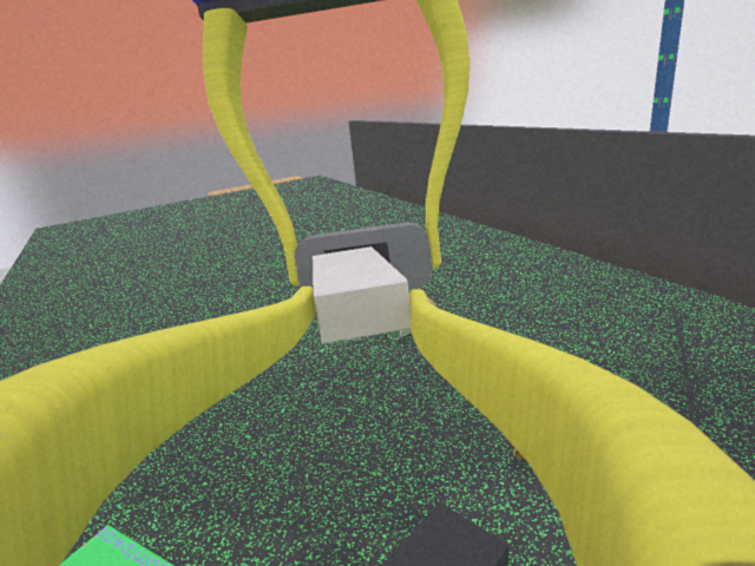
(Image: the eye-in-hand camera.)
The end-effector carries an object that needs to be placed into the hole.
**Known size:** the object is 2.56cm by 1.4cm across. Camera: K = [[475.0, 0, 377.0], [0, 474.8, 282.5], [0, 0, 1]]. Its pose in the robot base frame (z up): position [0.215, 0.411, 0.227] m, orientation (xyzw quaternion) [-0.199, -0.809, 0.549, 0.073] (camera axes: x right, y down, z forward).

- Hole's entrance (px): (358, 264)
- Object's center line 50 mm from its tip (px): (354, 289)
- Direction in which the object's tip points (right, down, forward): [-0.14, -0.18, 0.97]
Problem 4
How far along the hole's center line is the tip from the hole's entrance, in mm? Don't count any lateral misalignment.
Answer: Unclear from nearly end-on: probably 0 to 16 mm. A side view would help.
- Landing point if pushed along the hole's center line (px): (345, 265)
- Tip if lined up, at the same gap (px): (357, 266)
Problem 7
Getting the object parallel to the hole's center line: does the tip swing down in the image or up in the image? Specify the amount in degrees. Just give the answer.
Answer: Up, 1 degree
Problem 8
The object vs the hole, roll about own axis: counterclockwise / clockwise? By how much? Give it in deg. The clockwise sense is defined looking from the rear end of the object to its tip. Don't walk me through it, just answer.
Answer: 0 degrees
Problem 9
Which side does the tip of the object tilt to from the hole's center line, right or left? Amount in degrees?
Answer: Left, 10 degrees
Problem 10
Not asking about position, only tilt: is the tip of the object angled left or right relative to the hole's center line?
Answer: Left
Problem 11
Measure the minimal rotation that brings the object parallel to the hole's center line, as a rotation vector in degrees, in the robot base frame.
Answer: [1, 2, -10]
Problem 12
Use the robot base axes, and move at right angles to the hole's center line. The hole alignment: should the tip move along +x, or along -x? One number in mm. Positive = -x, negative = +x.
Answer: 5.1
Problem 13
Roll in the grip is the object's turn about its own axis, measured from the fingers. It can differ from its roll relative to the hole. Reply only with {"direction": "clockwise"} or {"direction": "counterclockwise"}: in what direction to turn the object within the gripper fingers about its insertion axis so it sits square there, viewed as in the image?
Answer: {"direction": "clockwise"}
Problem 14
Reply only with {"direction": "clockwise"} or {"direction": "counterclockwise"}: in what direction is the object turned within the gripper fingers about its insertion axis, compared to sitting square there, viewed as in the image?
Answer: {"direction": "counterclockwise"}
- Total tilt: 10 degrees
